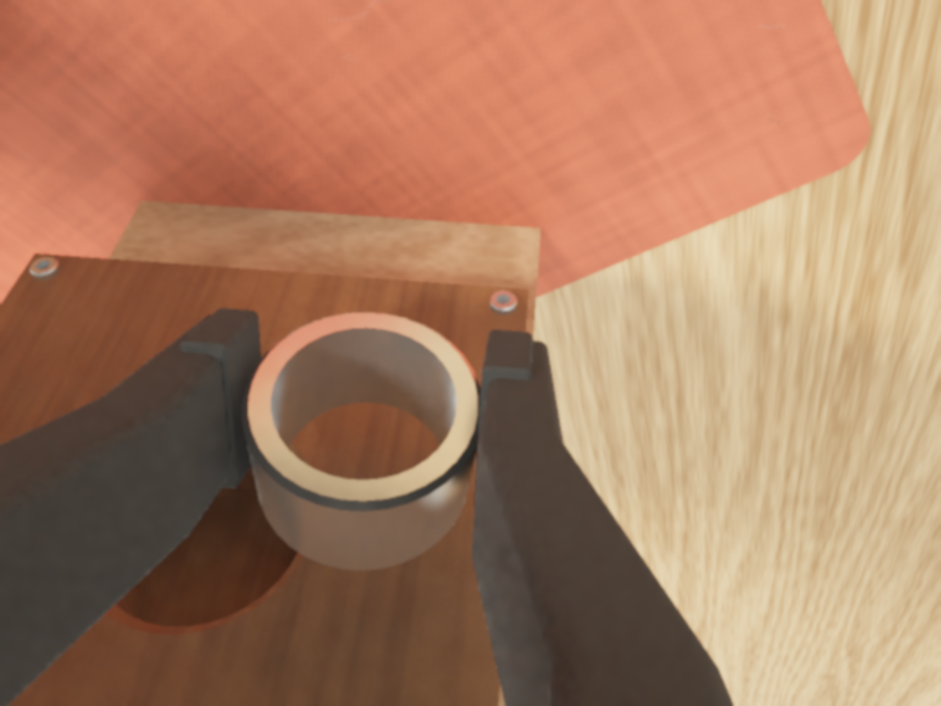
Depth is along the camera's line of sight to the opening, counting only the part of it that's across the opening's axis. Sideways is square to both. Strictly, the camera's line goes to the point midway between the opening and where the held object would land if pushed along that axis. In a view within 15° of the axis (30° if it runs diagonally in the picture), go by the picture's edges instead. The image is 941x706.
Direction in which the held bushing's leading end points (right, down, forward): [-0.11, 0.62, 0.78]
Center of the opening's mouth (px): x=199, y=516
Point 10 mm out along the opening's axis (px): x=183, y=489
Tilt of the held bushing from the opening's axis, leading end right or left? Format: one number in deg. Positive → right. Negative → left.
-5
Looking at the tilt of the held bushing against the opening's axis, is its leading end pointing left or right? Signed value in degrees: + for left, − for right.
5
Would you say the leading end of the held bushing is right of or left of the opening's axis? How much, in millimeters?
Right, 29 mm
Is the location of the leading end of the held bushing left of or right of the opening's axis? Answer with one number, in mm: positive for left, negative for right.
-29
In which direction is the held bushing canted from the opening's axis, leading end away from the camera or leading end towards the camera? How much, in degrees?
Away, 4°
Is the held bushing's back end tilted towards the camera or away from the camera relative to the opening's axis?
Towards
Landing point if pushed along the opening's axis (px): x=371, y=499
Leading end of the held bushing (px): x=365, y=469
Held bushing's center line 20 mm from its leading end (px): x=365, y=403
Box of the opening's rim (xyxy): [88, 428, 306, 622]
